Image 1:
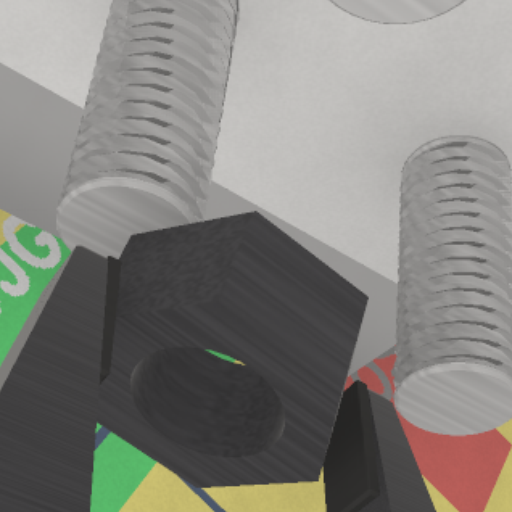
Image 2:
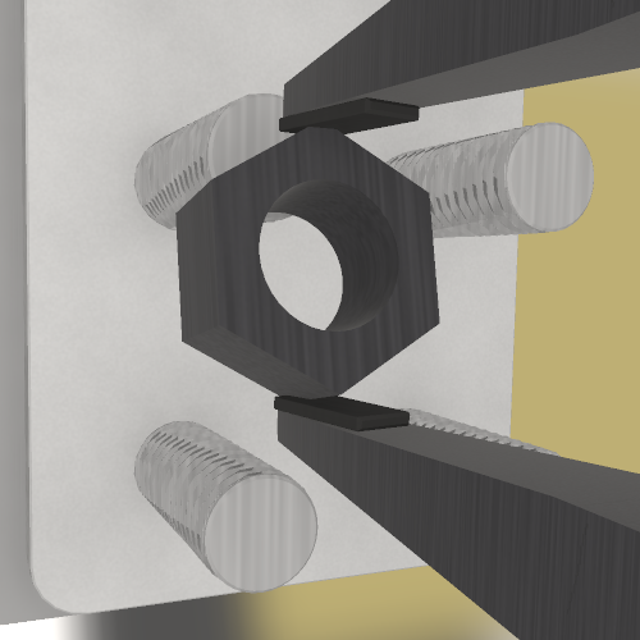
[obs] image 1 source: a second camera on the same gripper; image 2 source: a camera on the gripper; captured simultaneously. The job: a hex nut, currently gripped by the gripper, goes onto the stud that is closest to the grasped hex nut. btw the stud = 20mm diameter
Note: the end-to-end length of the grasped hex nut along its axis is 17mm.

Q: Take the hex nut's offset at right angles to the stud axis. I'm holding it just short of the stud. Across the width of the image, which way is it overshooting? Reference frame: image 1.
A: To the right.

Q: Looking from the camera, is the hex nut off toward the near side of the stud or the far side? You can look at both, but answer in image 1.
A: Far side

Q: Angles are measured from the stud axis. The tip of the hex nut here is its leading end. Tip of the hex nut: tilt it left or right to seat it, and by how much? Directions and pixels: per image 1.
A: Left by 10°

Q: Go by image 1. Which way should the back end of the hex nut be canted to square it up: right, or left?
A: It should be canted right.

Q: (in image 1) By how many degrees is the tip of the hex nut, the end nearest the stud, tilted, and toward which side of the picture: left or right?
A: 10° to the right

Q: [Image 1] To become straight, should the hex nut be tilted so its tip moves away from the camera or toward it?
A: It should be tilted so its tip moves toward the camera.

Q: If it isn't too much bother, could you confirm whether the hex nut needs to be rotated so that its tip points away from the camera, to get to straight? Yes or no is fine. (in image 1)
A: No
